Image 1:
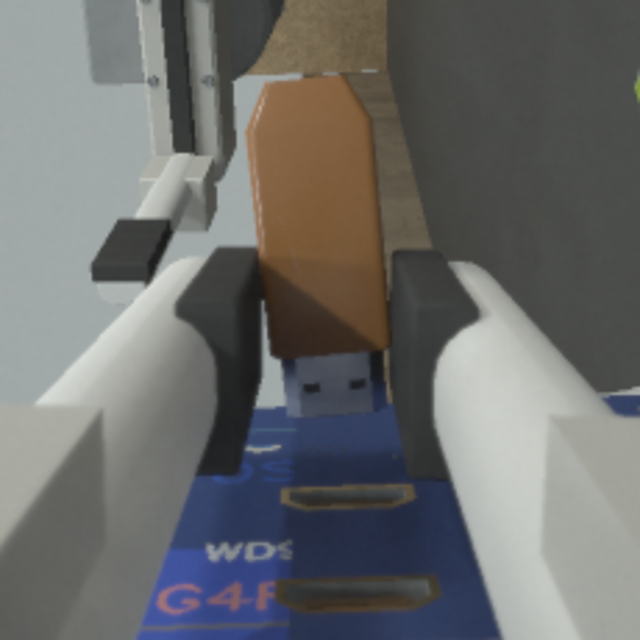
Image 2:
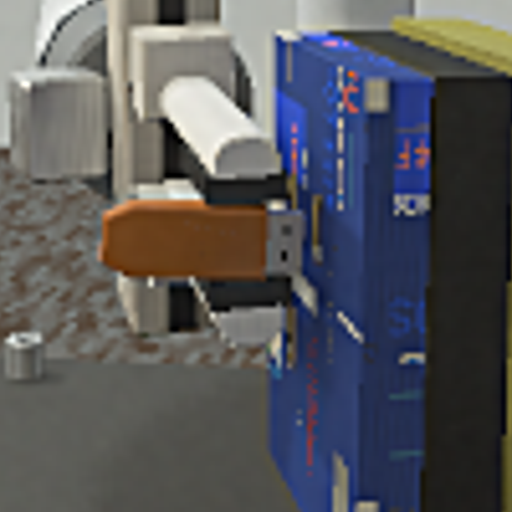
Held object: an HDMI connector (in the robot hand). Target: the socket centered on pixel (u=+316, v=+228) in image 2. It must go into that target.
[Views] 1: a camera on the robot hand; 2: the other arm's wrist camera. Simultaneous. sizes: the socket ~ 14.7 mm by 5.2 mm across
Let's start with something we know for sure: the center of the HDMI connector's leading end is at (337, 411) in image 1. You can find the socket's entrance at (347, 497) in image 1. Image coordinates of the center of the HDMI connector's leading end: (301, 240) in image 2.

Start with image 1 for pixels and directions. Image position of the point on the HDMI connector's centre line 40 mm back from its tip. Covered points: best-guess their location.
(308, 119)
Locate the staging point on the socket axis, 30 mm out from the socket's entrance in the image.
(340, 262)
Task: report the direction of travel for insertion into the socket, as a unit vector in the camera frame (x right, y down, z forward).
[0.04, 0.98, 0.17]
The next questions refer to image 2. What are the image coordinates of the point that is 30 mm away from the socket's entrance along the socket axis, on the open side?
(192, 234)
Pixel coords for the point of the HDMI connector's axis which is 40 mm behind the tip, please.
(127, 238)
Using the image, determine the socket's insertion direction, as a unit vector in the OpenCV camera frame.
[0.96, 0.00, 0.27]
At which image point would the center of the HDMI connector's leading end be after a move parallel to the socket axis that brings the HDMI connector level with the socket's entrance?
(331, 239)
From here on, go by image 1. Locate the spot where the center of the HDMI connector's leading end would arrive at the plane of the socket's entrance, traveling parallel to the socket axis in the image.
(339, 460)
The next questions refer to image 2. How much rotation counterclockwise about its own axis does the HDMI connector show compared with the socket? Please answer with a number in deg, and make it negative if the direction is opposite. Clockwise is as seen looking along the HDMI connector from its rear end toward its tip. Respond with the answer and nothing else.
-1
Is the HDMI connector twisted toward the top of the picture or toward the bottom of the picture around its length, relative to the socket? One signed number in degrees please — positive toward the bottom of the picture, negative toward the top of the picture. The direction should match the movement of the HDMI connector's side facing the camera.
1
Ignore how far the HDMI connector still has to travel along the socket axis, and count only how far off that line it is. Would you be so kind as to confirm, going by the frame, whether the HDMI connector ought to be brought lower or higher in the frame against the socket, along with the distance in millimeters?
Higher, 3 mm
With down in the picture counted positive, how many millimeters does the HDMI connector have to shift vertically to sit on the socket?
-3 mm
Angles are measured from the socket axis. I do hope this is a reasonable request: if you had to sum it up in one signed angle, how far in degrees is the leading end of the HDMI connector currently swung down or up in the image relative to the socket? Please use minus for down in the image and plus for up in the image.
-4°
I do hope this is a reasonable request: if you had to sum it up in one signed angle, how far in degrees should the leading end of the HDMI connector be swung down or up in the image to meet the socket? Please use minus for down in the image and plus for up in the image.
+4°
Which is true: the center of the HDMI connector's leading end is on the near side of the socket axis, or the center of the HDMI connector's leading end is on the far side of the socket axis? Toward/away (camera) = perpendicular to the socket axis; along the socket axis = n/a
Near side
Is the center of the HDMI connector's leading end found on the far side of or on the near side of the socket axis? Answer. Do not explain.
Near side
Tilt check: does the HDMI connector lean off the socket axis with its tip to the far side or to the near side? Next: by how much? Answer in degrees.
Far side, 1°
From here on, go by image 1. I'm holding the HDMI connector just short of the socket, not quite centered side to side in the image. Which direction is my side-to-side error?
Leftward.
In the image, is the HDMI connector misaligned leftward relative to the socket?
Yes
